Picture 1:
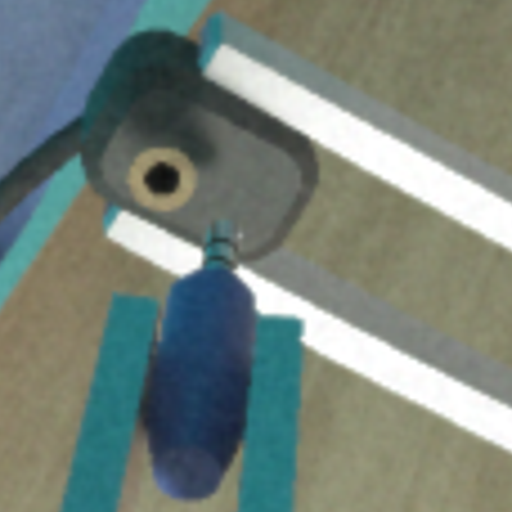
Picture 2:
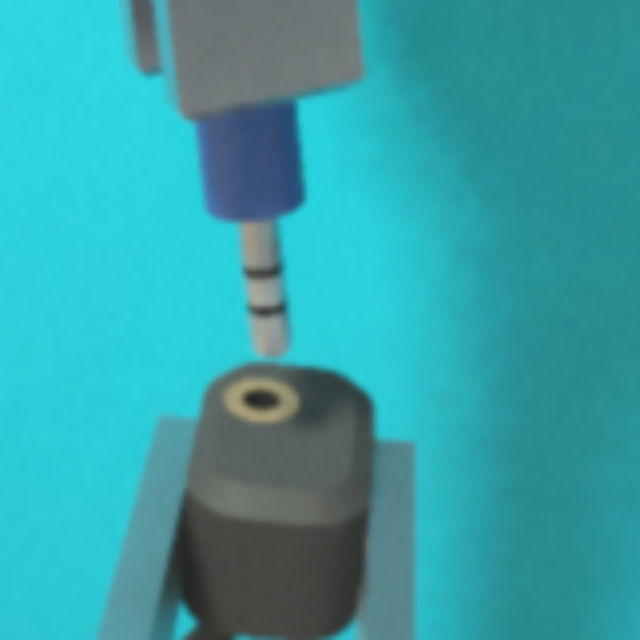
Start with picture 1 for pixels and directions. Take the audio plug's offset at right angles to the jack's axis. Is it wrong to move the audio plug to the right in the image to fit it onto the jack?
Yes
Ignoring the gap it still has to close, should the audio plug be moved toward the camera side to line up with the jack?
Yes
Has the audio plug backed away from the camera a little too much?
Yes
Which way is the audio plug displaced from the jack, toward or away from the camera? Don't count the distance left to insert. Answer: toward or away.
away
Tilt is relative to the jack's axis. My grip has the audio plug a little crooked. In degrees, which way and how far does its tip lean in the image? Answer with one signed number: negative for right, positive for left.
-9°
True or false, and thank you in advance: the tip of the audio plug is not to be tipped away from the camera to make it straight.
False
